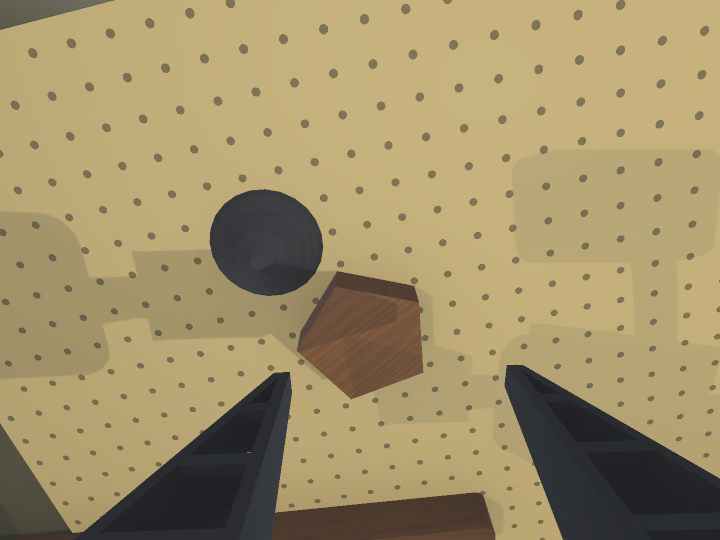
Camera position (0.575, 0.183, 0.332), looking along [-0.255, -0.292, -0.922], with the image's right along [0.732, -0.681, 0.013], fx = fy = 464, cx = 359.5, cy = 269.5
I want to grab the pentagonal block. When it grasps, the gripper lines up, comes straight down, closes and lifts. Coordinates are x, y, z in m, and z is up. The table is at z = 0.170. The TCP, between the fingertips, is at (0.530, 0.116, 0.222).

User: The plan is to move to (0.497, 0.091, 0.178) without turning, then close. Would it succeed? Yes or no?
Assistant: No

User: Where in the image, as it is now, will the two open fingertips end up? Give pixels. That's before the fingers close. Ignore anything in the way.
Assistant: (293, 399) and (443, 394)

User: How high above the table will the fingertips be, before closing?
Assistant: 0.008 m
